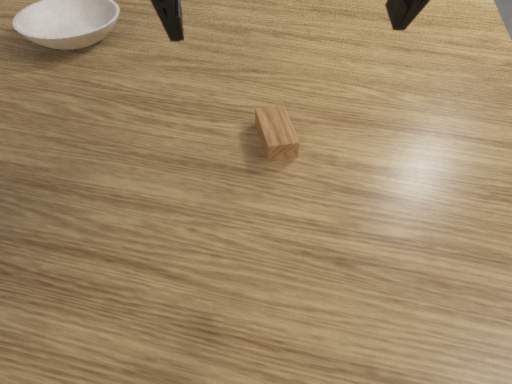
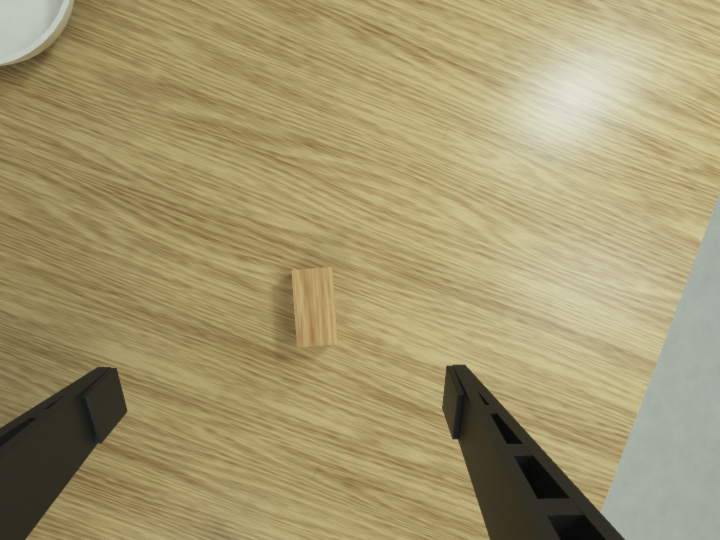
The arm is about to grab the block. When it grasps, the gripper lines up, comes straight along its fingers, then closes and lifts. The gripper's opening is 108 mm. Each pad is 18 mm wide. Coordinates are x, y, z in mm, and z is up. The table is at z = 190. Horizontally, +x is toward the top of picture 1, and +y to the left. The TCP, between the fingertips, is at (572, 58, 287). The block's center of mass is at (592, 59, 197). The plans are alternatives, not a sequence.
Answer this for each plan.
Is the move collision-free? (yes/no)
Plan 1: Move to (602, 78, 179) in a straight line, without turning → no
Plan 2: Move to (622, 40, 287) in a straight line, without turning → yes
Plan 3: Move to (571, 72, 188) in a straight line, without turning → no
